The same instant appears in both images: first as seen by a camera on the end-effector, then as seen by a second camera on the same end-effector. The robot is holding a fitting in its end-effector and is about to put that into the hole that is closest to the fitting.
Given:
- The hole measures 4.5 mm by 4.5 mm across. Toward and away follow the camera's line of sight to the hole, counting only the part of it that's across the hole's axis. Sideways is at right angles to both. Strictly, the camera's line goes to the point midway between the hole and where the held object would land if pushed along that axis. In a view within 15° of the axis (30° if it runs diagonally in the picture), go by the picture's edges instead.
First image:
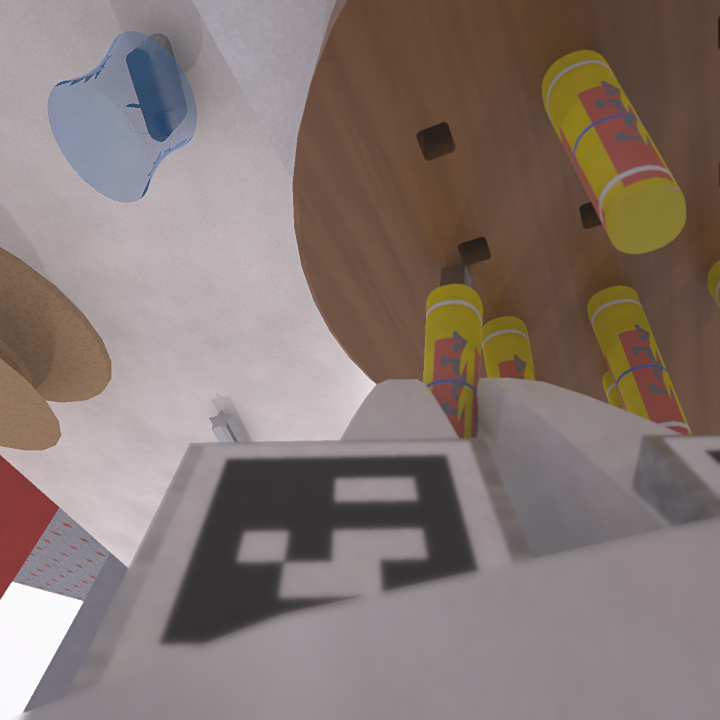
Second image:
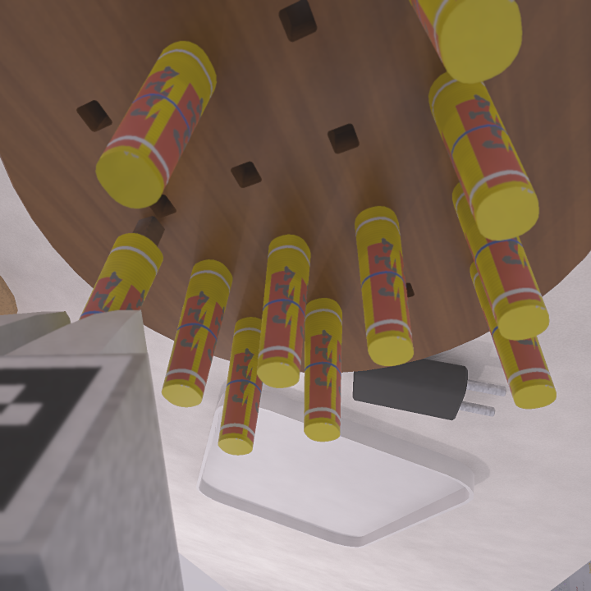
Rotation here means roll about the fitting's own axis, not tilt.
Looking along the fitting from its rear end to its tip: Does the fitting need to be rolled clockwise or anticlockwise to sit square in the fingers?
clockwise
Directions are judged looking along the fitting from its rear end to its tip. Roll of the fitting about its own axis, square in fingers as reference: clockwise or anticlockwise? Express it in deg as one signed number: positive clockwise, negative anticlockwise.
-25
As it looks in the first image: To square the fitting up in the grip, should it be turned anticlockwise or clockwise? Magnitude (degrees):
clockwise, 25°
